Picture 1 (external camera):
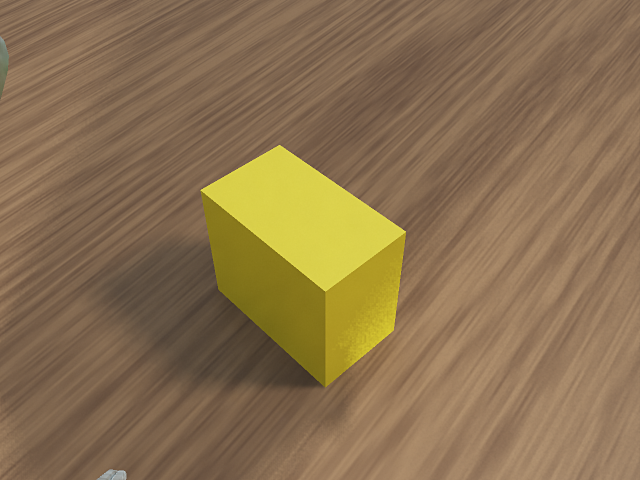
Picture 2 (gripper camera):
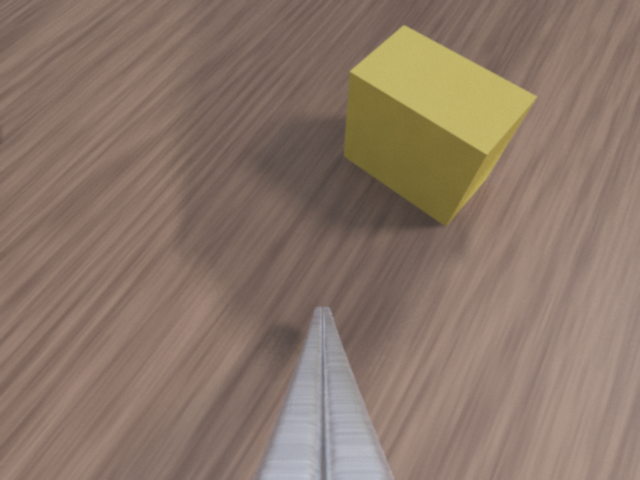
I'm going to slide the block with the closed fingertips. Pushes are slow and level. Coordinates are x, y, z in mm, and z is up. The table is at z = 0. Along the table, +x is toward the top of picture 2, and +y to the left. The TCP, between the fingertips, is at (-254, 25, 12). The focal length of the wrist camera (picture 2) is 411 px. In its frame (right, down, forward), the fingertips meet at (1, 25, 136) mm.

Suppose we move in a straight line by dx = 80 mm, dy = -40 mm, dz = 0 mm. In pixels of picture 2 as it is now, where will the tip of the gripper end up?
(419, 127)

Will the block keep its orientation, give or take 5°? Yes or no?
No
